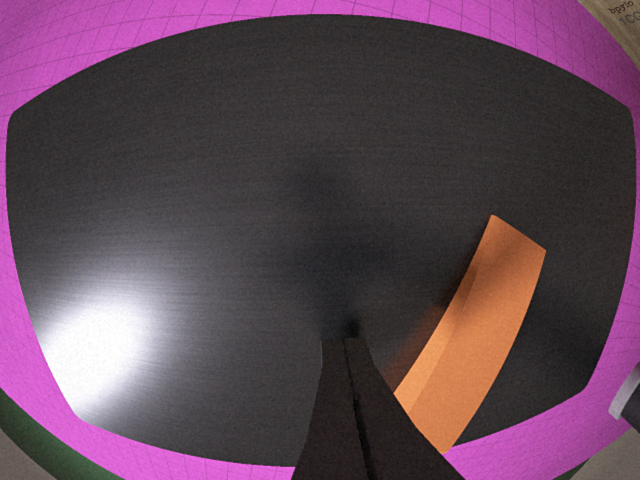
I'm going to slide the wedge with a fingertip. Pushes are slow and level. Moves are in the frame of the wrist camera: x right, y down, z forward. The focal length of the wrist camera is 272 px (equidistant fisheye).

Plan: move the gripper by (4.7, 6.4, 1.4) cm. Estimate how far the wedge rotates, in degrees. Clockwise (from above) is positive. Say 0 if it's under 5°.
-33
